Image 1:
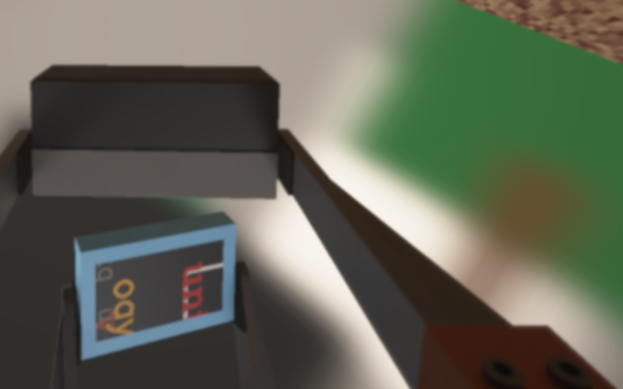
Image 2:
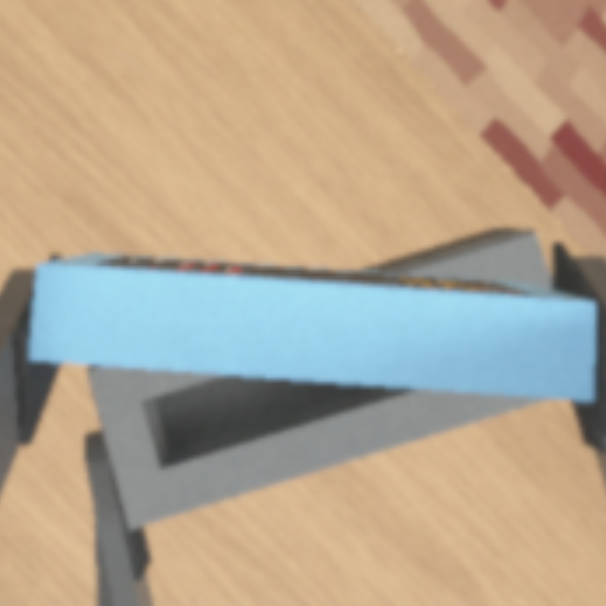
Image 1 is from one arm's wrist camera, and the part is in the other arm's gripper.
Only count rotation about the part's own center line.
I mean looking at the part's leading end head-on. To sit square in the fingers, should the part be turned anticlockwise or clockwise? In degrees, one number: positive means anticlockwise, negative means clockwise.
-5.1
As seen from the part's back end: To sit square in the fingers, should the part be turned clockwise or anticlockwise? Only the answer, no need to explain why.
Anticlockwise
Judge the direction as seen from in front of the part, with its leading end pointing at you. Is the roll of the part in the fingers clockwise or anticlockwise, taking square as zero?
Anticlockwise
